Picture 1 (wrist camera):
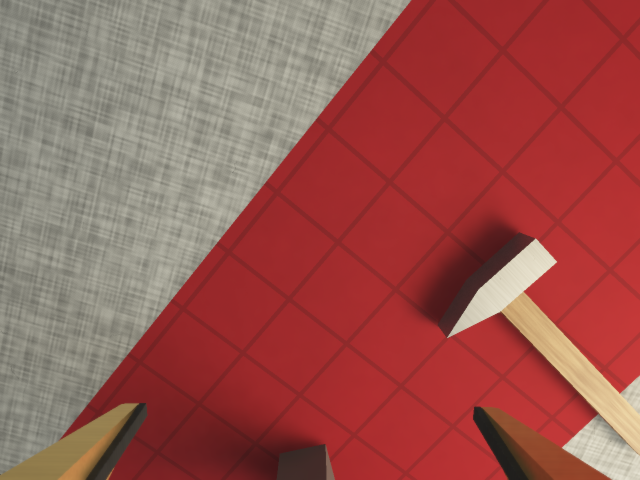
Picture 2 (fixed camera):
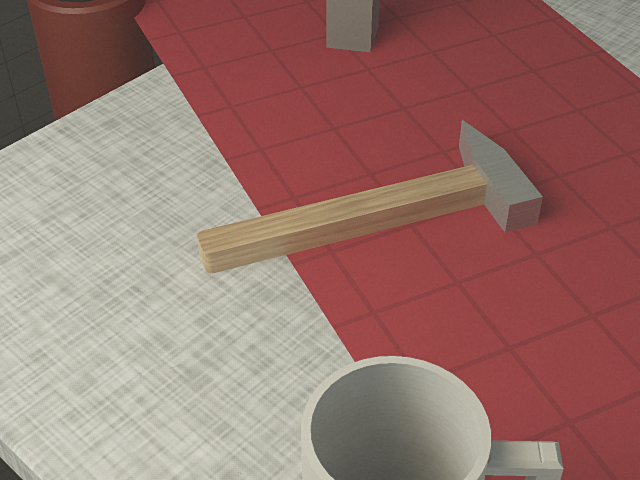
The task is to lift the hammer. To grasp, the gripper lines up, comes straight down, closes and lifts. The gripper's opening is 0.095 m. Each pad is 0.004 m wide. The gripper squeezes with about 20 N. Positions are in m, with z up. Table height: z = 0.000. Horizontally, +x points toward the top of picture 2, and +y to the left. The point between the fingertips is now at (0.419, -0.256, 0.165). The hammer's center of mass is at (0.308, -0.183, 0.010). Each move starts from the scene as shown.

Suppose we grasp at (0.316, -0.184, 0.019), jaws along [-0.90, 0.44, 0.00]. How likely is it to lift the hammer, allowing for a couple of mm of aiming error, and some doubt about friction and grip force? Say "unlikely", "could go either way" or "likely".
could go either way

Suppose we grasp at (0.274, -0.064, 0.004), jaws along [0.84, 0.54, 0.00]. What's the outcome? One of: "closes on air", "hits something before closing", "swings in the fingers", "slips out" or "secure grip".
swings in the fingers

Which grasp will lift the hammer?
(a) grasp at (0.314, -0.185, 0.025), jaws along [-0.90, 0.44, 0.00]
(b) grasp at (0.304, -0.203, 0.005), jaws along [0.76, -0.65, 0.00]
(b)

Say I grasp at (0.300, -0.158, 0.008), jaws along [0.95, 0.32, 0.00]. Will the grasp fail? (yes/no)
no
